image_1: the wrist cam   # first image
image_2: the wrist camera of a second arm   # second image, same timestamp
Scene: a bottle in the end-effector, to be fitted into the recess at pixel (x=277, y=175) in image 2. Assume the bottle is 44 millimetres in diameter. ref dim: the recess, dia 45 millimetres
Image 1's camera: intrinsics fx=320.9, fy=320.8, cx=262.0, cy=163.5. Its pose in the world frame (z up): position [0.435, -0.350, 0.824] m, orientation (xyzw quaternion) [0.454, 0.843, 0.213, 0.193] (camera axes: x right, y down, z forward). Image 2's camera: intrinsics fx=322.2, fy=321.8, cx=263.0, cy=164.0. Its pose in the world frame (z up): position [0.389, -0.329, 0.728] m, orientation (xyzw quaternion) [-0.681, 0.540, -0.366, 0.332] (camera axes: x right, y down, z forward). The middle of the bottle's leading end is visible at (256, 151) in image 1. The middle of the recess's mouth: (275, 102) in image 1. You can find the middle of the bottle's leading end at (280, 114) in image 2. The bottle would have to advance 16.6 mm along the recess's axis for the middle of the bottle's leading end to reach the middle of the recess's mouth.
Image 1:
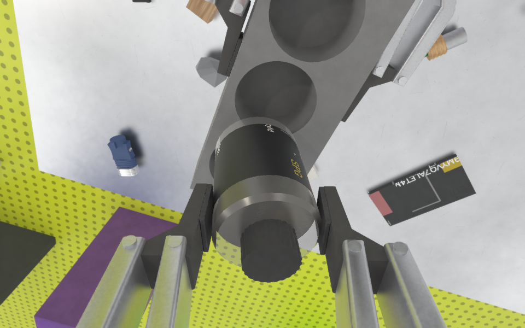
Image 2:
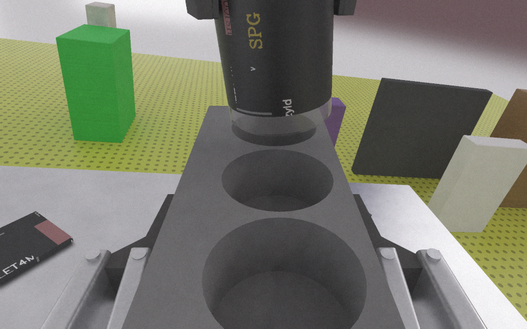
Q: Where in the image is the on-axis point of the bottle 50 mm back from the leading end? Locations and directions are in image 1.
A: (265, 217)

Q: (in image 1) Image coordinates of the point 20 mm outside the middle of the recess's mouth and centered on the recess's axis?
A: (277, 119)

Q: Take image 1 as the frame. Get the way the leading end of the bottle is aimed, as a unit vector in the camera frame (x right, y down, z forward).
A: [-0.09, -0.59, 0.80]

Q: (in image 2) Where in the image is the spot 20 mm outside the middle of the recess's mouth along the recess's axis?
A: (278, 131)

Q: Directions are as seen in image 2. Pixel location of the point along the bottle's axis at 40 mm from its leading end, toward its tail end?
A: (273, 16)

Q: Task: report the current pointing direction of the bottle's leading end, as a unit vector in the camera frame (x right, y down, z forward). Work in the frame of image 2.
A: [0.09, 0.84, 0.54]

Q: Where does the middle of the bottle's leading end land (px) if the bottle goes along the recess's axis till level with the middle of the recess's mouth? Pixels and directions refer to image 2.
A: (279, 147)

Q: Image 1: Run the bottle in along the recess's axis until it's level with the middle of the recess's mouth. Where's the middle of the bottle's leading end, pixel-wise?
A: (256, 135)

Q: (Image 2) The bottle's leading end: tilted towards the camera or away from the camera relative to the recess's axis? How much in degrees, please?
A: away, 2°

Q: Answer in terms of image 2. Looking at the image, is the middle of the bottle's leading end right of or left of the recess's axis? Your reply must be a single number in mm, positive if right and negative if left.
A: 0.6

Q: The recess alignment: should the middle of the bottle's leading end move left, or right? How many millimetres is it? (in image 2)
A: left, 0.6 mm

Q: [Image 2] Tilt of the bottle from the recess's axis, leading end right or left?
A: right

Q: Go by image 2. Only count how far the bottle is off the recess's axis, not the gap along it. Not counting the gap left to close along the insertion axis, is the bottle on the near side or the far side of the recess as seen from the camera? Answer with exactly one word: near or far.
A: far

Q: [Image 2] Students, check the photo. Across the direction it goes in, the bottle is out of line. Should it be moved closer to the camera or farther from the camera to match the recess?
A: Closer
